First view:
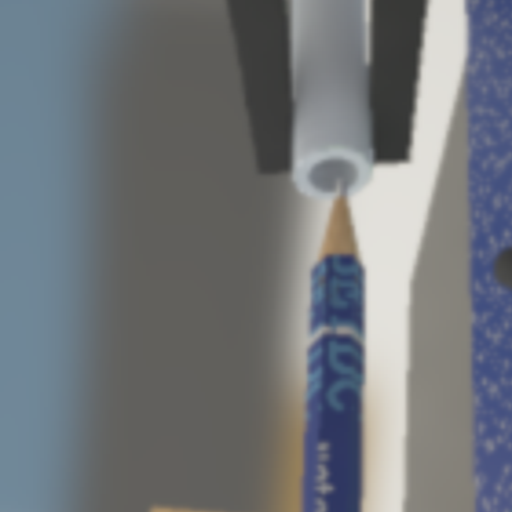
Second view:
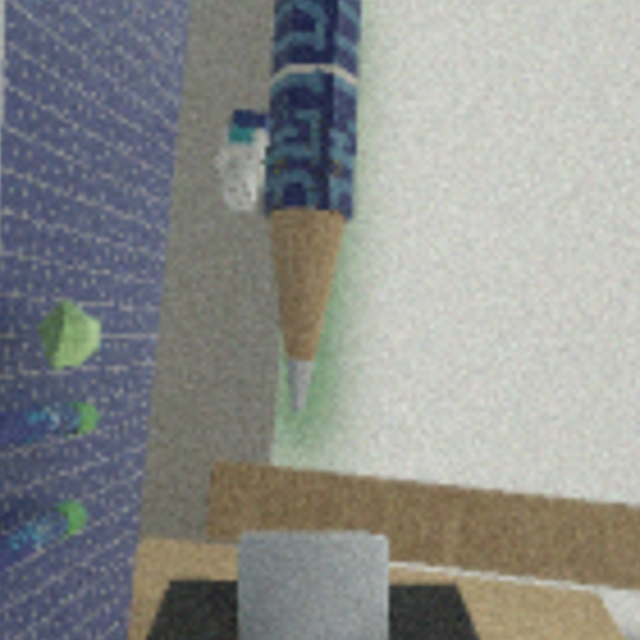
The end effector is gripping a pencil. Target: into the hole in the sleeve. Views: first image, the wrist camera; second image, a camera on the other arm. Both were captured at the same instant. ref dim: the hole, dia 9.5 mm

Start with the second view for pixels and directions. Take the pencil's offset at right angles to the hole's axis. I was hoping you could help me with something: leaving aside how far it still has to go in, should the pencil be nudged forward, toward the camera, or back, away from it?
back

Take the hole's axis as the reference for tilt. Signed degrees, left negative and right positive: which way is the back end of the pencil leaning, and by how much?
+3°

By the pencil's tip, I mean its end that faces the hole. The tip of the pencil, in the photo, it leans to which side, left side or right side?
left

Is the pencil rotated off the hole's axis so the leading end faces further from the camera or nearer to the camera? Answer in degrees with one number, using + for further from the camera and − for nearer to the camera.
3

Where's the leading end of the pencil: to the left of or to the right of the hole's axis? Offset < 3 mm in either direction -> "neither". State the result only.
neither

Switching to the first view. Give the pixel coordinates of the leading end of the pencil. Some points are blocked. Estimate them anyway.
[341, 180]

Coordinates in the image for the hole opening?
[333, 175]

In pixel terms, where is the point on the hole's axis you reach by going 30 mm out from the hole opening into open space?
[336, 315]

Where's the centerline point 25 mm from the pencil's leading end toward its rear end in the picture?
[338, 303]

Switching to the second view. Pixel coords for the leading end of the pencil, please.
[297, 411]

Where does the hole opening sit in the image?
[313, 533]

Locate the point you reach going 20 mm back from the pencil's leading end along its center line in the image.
[308, 202]

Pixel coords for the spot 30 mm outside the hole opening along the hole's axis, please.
[313, 241]

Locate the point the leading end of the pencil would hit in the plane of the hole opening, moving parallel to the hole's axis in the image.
[296, 531]

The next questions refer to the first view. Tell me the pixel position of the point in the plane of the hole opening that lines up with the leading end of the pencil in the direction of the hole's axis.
[340, 131]

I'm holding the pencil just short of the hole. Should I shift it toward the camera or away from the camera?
I should shift it away from the camera.
